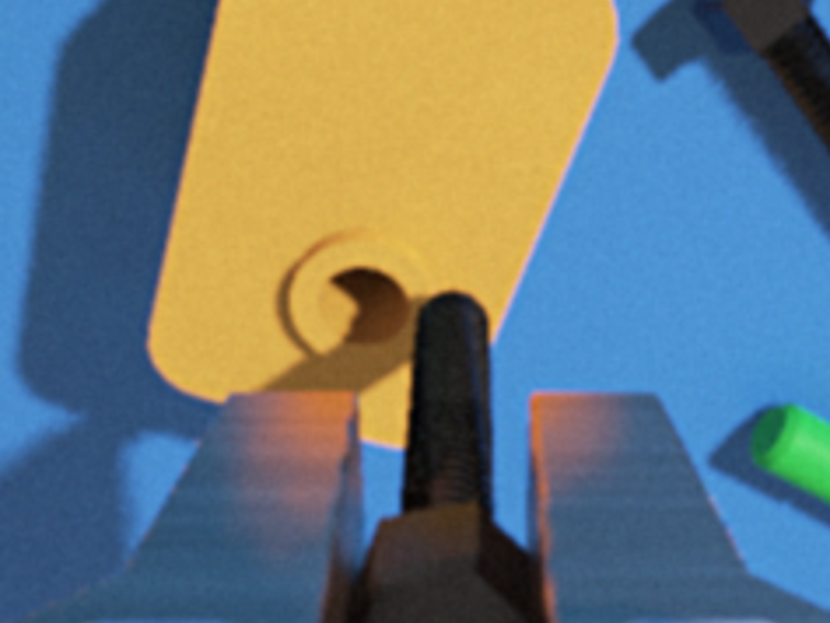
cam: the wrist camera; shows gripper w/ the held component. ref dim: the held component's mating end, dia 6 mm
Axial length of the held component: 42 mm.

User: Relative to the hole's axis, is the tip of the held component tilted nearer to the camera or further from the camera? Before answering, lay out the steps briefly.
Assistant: Tip at (452, 322)
30 mm back along its center line: (446, 522)
If it were straight, that would be at (451, 587)
The difference has a component of 59.7 px nearer to the camera
At about 12.09 px/mm, that's 59.7 / 12.09 = 4.9 mm
Its tail end leans asin(4.9 / 30) = 9° that way, so its tip points further from the camera
Answer: Further
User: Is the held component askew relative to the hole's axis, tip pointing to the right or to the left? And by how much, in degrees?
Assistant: 1° right
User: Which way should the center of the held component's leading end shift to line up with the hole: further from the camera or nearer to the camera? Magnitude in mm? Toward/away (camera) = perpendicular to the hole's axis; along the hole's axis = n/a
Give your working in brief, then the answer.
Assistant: Tip at (452, 322), hole at (363, 306)
Gap along the axis ≈ 3.2 mm
Pushed straight in, it lands at (452, 300)
Its miss has a component of 11.5 px nearer to the camera
Scale that way ≈ 10.65 px/mm
Offset = 11.5 / 10.65 = 1.1 mm
Answer: 1.1 mm further
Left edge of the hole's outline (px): (317, 303)
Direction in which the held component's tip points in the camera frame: [-0.01, -0.54, 0.84]
